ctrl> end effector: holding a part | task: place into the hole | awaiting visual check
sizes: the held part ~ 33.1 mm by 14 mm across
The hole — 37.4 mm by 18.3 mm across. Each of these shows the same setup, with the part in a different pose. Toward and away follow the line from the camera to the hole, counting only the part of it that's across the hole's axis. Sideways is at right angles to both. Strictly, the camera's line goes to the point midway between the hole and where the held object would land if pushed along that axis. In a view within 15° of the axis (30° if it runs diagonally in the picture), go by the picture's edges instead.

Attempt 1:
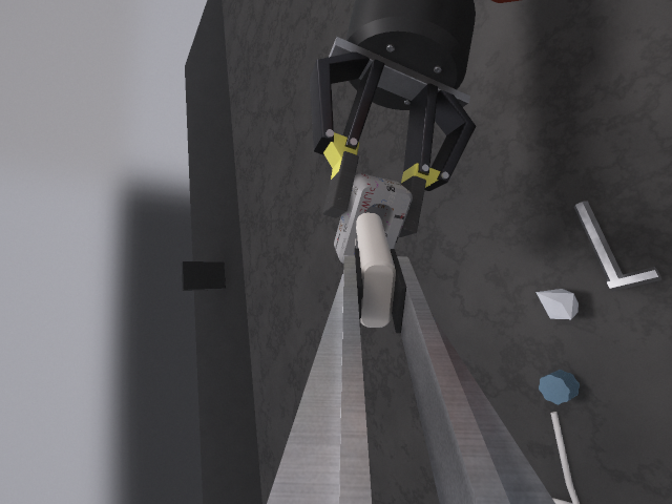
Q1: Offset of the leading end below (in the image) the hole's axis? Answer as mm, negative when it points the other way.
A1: -1.5
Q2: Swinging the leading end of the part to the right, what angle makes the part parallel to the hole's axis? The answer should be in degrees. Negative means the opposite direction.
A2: -11
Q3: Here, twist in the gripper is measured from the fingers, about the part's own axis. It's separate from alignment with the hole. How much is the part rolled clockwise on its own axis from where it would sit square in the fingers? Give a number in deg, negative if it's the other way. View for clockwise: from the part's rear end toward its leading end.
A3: 0
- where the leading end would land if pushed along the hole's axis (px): (362, 231)
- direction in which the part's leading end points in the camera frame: [0.02, -0.44, 0.90]
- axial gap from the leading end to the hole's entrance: 11.1 mm

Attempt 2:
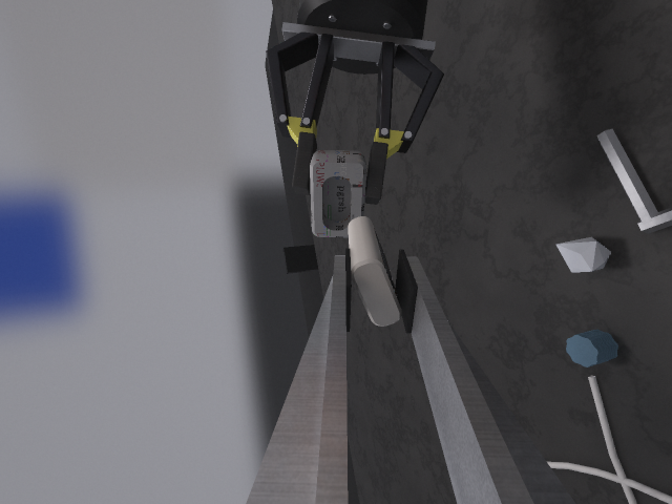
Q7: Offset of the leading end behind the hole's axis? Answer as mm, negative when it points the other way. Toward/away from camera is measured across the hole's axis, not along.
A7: 11.0
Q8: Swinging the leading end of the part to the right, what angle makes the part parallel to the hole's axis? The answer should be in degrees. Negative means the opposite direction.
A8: 1
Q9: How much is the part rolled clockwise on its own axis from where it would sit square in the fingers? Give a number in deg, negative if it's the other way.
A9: -24
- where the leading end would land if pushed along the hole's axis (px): (364, 219)
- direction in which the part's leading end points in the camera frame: [0.01, -0.40, 0.92]
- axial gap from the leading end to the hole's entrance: 30.5 mm

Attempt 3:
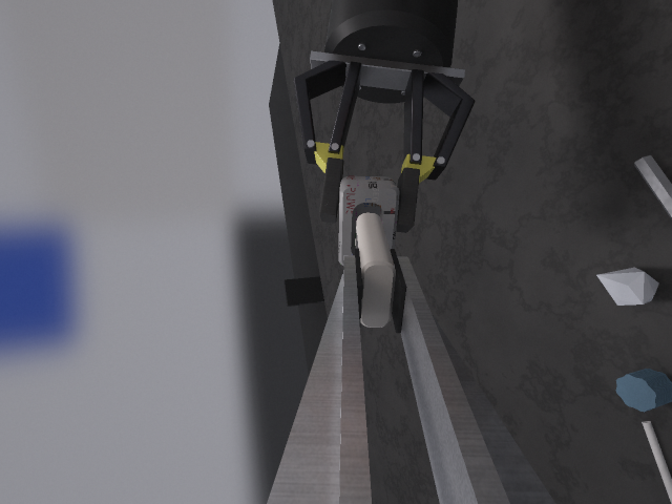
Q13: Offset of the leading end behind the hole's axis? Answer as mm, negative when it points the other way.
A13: 0.0
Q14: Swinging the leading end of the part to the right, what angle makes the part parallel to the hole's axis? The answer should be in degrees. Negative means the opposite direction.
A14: 0
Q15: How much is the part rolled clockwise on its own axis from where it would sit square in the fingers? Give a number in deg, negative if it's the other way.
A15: 0
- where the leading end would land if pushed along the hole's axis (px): (366, 232)
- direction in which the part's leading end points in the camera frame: [0.02, -0.44, 0.90]
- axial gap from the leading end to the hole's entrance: 10.5 mm

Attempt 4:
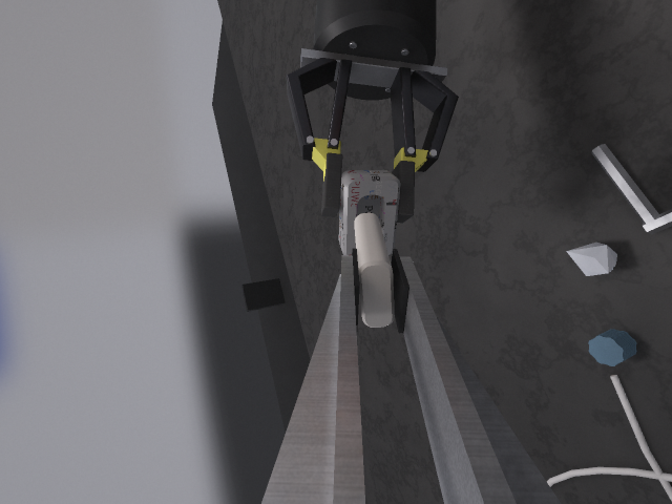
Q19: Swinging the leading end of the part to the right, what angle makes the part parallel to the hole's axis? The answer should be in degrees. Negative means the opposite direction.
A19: -7
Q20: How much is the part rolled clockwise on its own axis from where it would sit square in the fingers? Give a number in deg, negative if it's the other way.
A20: -7
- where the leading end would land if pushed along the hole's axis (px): (361, 226)
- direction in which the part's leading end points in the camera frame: [0.02, -0.44, 0.90]
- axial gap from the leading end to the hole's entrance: 19.5 mm

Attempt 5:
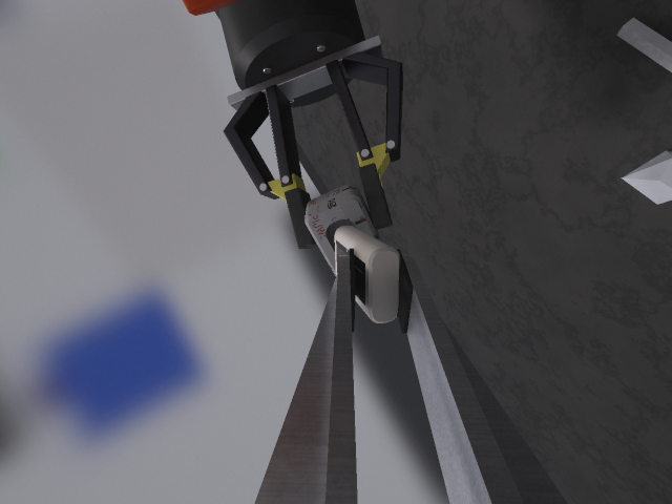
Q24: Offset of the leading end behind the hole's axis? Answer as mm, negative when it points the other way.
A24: 0.8
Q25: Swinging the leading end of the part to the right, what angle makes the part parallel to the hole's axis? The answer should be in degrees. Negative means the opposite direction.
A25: 15
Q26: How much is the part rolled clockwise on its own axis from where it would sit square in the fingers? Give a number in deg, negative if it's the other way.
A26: -3
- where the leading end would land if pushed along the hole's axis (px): (345, 248)
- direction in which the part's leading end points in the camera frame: [-0.24, -0.23, 0.94]
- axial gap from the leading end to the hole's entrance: 5.3 mm

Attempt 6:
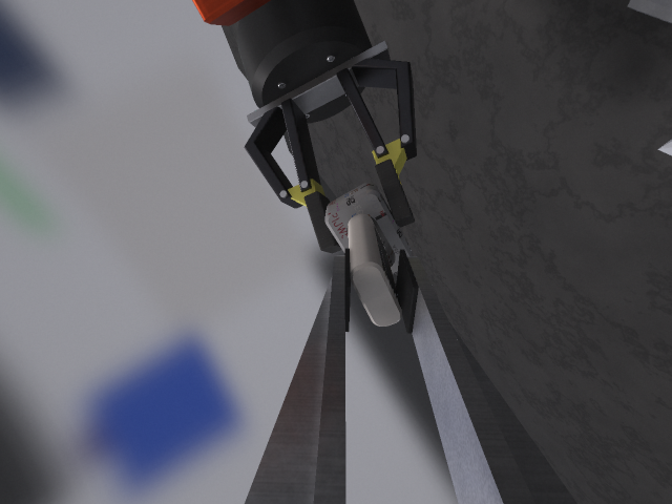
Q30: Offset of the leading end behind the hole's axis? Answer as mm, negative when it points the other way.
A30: -3.9
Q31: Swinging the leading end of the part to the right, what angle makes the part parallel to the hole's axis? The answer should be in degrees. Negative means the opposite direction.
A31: 0
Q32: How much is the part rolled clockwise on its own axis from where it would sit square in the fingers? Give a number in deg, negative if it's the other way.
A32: -26
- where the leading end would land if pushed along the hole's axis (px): (367, 239)
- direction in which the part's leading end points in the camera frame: [0.02, -0.44, 0.90]
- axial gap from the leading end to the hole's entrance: 0.4 mm

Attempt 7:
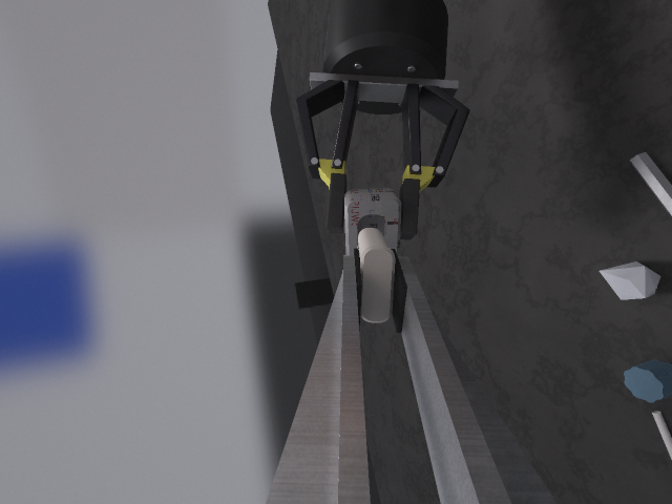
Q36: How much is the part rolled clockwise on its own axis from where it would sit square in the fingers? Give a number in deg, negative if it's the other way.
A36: 0
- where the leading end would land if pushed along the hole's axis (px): (367, 242)
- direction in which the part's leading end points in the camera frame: [0.05, -0.20, 0.98]
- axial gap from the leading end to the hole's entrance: 18.5 mm

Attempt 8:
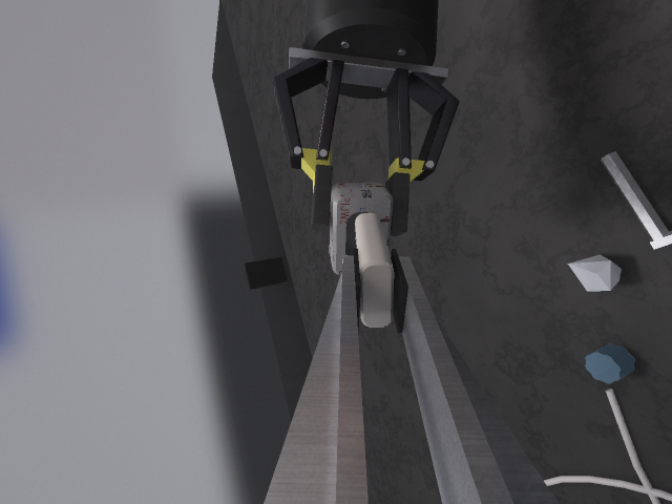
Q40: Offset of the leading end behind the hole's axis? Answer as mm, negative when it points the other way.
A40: -2.7
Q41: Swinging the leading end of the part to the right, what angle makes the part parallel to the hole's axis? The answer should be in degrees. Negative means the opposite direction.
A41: -6
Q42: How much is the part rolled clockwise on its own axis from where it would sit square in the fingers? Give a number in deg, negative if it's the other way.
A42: -4
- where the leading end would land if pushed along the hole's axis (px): (365, 234)
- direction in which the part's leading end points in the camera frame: [0.02, -0.44, 0.90]
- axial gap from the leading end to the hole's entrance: 6.0 mm
